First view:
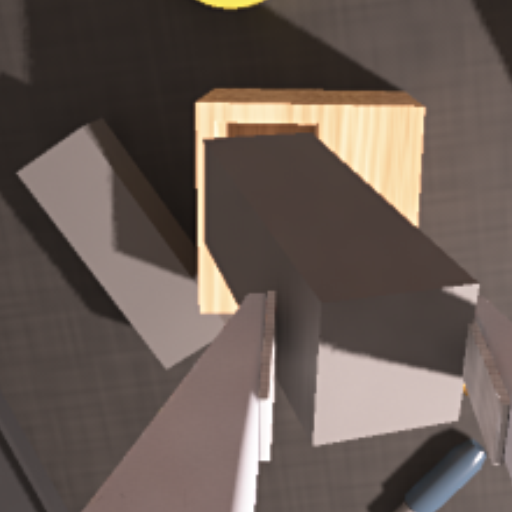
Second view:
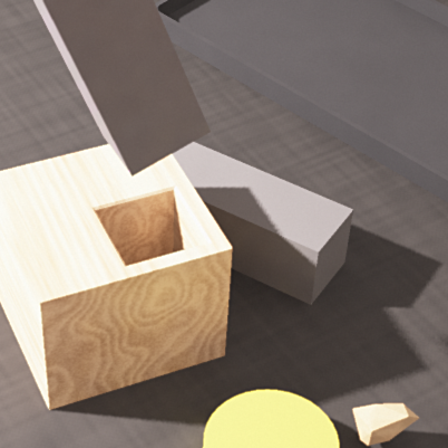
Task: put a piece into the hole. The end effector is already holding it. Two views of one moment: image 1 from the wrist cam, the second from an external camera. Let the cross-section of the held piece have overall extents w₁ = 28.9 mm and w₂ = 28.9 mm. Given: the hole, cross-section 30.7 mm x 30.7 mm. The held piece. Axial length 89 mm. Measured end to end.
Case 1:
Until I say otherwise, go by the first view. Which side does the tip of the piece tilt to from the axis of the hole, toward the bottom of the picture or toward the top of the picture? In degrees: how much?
10 deg up

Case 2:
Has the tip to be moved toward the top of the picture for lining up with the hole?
No

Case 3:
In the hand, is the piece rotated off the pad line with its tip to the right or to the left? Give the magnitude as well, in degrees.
18 deg left
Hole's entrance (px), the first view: (266, 172)
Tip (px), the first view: (257, 188)
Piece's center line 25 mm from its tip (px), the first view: (285, 225)
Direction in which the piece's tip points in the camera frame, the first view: [-0.32, -0.44, 0.84]
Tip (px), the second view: (155, 133)
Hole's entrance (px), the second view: (151, 224)
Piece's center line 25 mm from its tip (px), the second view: (126, 72)
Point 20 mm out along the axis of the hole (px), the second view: (151, 181)
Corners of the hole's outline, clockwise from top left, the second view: (95, 208), (174, 187), (208, 241), (126, 264)
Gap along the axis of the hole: 43.0 mm
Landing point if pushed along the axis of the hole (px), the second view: (154, 231)
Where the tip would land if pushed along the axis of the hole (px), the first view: (265, 162)
